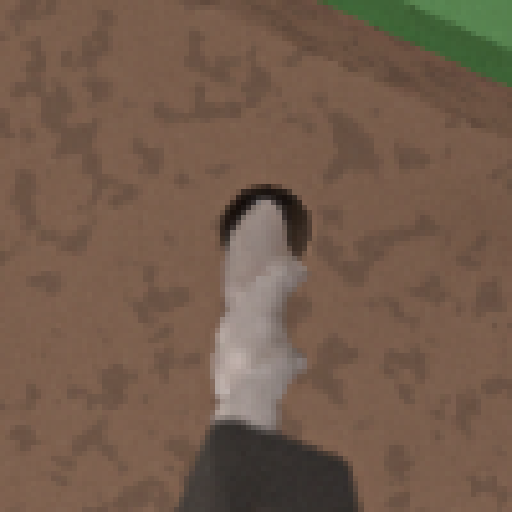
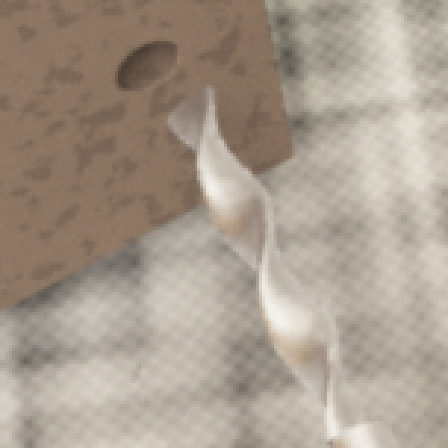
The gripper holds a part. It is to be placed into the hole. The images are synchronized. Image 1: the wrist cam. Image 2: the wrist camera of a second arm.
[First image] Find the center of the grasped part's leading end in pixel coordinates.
(268, 238)
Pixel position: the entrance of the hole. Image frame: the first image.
(266, 230)
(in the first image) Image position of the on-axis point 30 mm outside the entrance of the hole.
(274, 371)
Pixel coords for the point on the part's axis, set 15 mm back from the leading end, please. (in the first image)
(262, 327)
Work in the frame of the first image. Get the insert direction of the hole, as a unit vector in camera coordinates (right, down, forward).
[0.05, -0.36, 0.93]
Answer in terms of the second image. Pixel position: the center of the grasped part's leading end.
(190, 105)
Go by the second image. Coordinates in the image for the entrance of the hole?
(148, 67)
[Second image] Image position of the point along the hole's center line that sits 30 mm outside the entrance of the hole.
(306, 305)
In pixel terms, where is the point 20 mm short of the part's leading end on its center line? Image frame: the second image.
(275, 276)
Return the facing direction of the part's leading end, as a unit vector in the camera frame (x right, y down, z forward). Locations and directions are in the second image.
[-0.42, -0.72, 0.55]
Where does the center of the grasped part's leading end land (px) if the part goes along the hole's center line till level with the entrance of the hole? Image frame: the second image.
(158, 58)
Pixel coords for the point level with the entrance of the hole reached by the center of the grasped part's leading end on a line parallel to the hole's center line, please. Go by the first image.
(267, 212)
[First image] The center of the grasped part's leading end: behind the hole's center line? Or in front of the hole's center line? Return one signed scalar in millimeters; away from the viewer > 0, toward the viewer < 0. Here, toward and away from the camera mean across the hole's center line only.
-1.3
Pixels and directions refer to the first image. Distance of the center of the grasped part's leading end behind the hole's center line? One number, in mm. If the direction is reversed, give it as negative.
-1.3
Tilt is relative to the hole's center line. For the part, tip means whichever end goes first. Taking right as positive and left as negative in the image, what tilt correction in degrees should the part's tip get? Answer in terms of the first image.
-2.6°
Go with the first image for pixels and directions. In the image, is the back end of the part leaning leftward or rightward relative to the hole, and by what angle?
Leftward, 2.6°
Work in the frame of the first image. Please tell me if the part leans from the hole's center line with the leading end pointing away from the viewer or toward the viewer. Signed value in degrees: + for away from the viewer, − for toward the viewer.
-5.3
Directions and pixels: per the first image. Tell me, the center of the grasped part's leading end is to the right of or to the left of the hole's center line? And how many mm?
0.1 mm right
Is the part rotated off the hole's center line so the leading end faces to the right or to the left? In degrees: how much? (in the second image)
5.8° right
